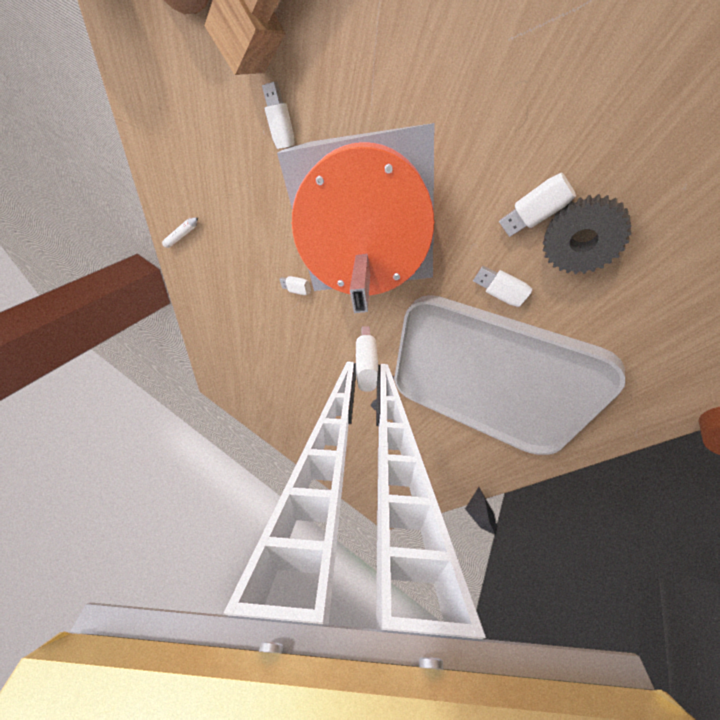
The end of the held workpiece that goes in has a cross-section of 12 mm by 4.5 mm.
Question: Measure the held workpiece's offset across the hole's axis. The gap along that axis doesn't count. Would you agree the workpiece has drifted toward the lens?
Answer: No
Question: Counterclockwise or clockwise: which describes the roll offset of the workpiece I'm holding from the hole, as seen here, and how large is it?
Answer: Clockwise, 10.0°.
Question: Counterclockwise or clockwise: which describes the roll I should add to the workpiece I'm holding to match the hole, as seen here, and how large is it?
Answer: Counterclockwise, 10.0°.
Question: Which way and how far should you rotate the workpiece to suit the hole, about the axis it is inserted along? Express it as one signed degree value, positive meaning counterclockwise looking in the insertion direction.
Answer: +10.0°
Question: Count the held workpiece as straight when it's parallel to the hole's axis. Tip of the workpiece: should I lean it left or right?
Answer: Right.
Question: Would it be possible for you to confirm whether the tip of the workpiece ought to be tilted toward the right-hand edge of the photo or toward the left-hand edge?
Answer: It ought to be tilted toward the right-hand edge.
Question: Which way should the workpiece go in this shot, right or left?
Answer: It should go left.
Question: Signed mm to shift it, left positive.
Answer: 5.6 mm
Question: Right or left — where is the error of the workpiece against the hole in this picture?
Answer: Right
